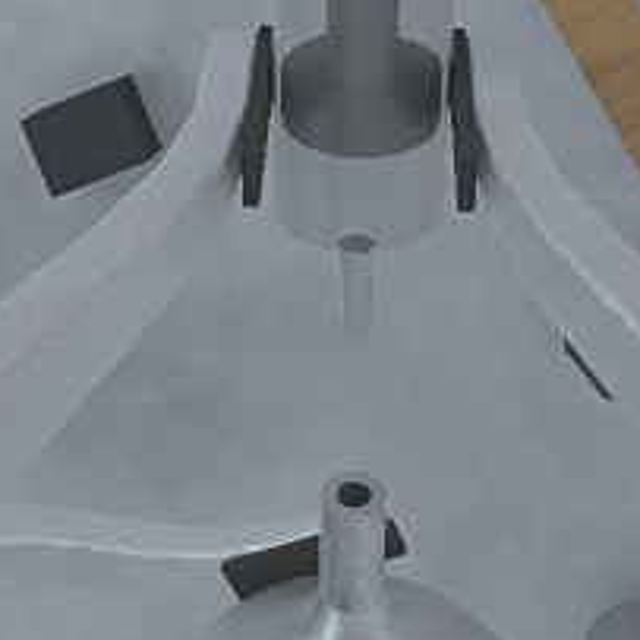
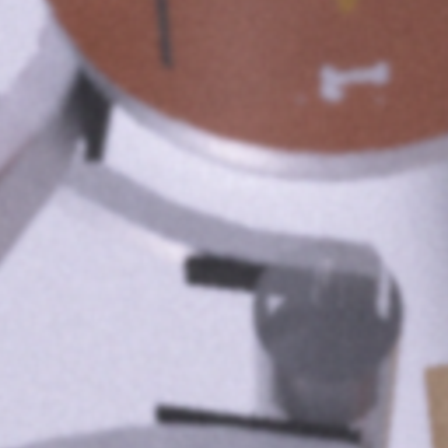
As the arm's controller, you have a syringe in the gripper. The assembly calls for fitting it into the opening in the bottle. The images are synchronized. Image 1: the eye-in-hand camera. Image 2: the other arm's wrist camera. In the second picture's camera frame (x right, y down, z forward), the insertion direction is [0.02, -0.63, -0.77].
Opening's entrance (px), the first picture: [353, 494]
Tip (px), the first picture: [356, 328]
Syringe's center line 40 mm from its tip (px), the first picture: [362, 26]
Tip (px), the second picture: [330, 247]
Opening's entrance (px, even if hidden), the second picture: [318, 145]
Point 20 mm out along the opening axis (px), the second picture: [315, 229]
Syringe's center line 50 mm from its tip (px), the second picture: [323, 408]
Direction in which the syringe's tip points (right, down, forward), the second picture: [0.02, -0.63, -0.77]
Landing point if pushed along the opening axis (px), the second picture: [334, 148]
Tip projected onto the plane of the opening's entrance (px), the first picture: [352, 484]
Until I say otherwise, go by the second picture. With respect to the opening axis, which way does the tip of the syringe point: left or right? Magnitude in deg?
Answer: 0.0°
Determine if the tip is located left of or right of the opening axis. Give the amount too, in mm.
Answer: Right, 2 mm
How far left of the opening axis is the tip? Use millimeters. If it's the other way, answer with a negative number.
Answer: -2
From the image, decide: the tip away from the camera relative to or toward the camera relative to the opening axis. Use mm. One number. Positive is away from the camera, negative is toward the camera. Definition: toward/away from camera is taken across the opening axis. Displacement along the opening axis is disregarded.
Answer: 0
